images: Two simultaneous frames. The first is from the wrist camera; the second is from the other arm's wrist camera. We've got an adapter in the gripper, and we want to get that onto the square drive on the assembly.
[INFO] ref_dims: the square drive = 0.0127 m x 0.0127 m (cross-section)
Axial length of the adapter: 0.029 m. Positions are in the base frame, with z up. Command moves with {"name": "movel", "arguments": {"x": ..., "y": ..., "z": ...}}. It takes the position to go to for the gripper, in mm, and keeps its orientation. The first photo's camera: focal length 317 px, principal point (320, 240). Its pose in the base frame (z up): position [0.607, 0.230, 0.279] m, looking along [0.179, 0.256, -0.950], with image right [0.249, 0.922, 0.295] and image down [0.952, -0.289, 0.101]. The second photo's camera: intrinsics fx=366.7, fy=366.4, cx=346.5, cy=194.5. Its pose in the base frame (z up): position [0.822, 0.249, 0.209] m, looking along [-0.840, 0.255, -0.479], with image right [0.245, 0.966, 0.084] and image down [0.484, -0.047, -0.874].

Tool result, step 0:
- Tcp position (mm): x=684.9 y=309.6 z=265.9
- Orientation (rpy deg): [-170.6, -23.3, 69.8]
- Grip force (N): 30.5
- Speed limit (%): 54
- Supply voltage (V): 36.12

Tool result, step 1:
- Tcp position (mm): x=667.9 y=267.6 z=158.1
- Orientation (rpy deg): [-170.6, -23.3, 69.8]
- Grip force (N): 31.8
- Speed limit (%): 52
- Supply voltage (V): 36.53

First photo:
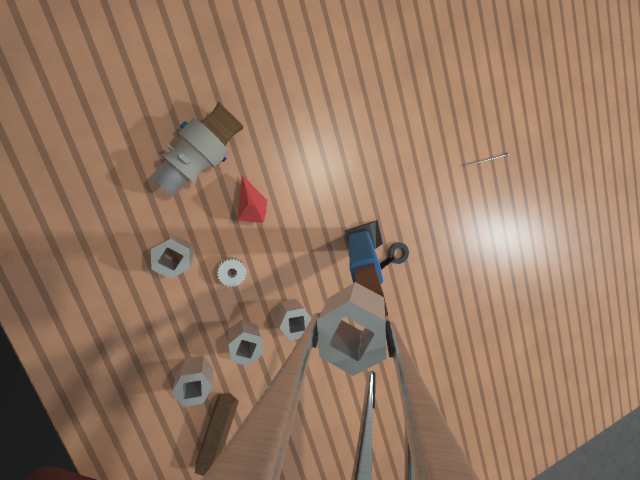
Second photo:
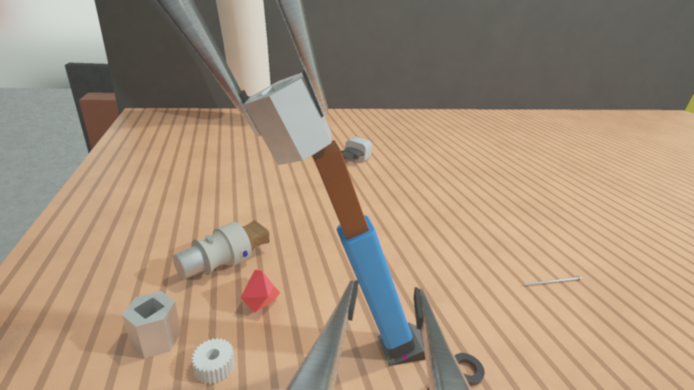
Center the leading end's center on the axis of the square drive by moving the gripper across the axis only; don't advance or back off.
{"name": "movel", "arguments": {"x": 668.0, "y": 274.7, "z": 161.1}}
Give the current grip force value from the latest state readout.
31.8 N
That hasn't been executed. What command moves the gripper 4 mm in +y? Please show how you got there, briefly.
Now at x=667.9 y=267.6 z=158.1
Move by x=0.0 y=4.0 z=0.0
x: 667.9 + 0.0 = 667.9
y: 267.6 + 4.0 = 271.6
z: 158.1 + 0.0 = 158.1
Answer: {"name": "movel", "arguments": {"x": 667.9, "y": 271.6, "z": 158.1}}
